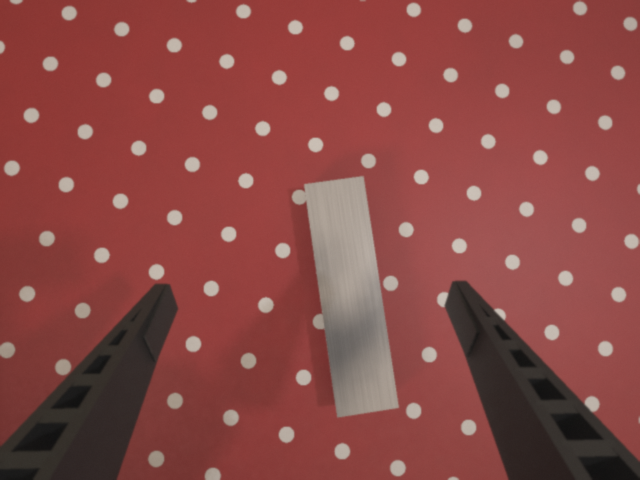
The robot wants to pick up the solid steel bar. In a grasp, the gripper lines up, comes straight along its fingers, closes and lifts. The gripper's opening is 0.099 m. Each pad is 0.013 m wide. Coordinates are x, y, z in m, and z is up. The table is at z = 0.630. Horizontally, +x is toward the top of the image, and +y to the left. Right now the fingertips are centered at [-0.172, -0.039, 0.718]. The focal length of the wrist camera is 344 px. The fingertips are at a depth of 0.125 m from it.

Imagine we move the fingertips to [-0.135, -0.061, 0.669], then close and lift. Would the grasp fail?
Yes.
